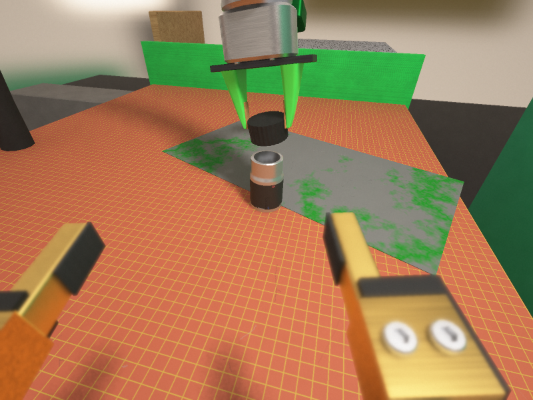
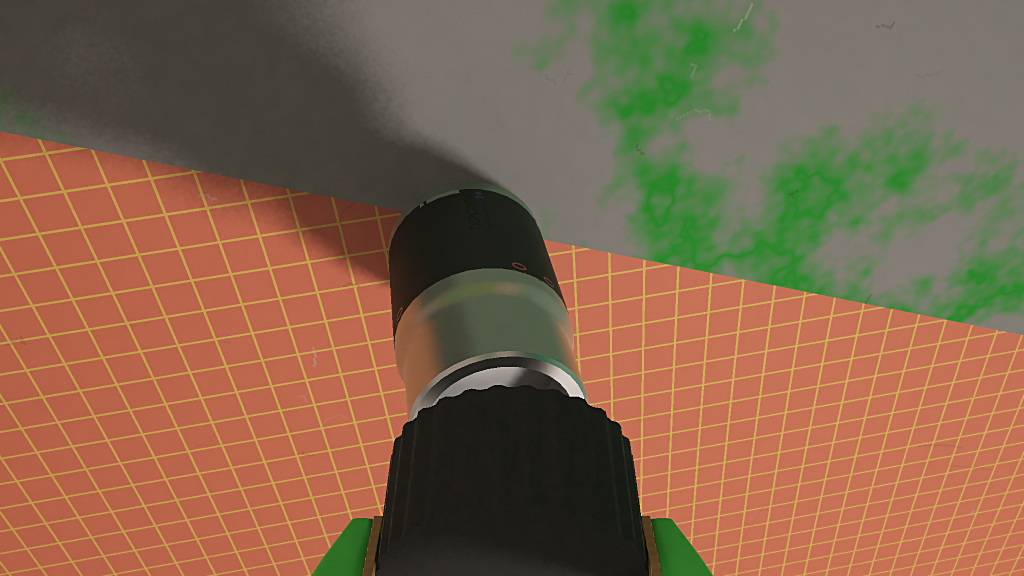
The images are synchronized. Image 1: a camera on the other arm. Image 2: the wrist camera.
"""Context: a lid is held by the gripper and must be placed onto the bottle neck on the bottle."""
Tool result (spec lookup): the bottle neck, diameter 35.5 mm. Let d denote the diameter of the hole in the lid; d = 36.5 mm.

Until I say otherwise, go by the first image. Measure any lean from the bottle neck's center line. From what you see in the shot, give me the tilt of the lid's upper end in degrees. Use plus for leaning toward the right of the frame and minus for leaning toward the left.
-10.0°
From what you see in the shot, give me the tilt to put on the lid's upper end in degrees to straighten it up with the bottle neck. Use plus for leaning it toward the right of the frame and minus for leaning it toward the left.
10.0°
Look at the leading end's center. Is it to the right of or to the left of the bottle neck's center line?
right
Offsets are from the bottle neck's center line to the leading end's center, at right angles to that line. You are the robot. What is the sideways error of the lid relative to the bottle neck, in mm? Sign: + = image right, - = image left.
+2.2 mm
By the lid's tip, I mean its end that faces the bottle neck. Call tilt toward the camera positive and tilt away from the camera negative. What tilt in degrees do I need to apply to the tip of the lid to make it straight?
+2.1°
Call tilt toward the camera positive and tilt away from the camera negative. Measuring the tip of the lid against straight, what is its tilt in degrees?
-2.1°
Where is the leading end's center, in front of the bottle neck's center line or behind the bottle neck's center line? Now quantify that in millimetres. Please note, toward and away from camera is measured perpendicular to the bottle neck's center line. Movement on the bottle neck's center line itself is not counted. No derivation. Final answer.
behind, 8.8 mm
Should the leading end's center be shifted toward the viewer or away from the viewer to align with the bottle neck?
toward
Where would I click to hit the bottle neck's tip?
[267, 156]
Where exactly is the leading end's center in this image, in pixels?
[269, 137]
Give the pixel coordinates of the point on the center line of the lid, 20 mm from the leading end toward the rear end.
[266, 119]
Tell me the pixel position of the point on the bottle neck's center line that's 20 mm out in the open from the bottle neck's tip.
[267, 139]
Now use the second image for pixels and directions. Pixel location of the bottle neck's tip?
[500, 423]
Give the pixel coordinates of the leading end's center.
[511, 465]
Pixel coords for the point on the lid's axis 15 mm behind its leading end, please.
[511, 544]
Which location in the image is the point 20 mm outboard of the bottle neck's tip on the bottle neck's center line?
[516, 505]
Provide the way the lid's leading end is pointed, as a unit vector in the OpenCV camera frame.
[0.00, -0.66, 0.75]
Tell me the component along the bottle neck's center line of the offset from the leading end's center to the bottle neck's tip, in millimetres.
18.8 mm
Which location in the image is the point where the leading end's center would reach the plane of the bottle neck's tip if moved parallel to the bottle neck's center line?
[496, 389]
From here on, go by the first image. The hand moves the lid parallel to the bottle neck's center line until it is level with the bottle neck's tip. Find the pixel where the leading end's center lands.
[269, 153]
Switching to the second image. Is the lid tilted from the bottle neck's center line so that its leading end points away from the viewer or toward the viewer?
toward
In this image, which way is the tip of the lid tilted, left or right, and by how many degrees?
Right, 9.5 degrees
